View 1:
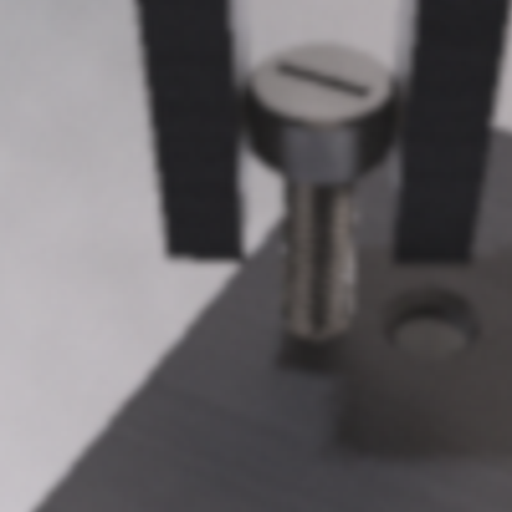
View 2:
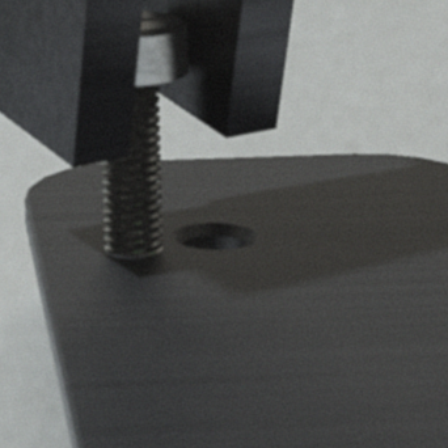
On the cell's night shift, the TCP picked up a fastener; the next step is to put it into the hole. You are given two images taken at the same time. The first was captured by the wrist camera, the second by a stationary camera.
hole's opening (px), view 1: (431, 321)
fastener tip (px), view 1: (316, 317)
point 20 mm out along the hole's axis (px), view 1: (452, 127)
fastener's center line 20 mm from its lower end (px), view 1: (321, 115)
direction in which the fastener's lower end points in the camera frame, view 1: [0.00, 0.62, 0.79]
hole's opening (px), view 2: (215, 236)
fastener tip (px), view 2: (134, 251)
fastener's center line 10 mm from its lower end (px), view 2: (131, 153)
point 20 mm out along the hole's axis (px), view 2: (217, 43)
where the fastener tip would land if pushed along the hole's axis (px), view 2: (134, 254)
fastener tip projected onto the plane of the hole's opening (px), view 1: (316, 319)

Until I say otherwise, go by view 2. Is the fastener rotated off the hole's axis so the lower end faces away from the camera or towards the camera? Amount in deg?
towards, 2°

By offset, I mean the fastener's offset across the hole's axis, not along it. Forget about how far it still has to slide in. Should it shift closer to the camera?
No

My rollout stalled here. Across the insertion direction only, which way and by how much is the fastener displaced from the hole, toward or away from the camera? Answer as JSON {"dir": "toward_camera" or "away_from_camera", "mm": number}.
{"dir": "toward_camera", "mm": 6}

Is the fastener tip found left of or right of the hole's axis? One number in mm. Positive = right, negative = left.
-8

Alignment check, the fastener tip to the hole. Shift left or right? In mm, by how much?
right, 8 mm
